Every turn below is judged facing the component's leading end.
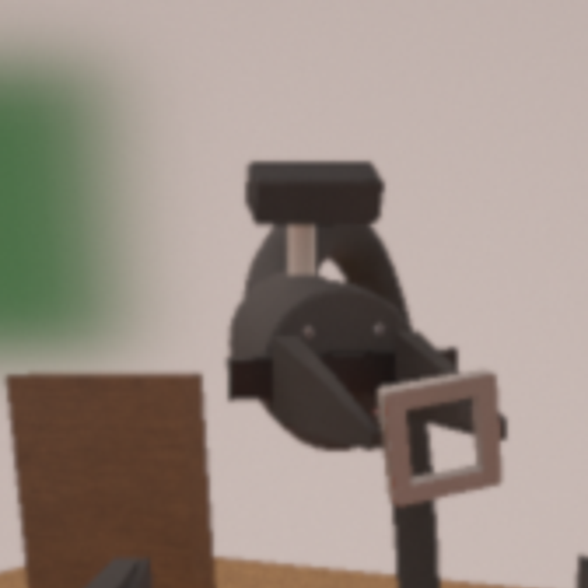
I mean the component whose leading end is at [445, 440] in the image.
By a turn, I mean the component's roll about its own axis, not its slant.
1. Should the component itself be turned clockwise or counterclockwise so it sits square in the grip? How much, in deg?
7° clockwise
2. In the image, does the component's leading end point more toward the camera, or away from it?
toward
